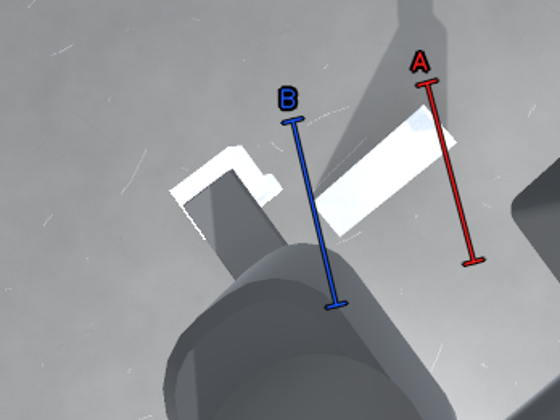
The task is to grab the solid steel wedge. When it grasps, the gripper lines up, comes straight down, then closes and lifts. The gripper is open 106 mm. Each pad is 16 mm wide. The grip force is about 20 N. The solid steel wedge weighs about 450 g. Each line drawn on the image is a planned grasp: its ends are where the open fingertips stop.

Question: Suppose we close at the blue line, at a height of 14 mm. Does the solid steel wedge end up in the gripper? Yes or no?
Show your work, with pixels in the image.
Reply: Open fingertips: (292, 120) and (336, 305)
Way in: clear.
Between the pads: nothing. They close 5 mm short of it.
Answer: No
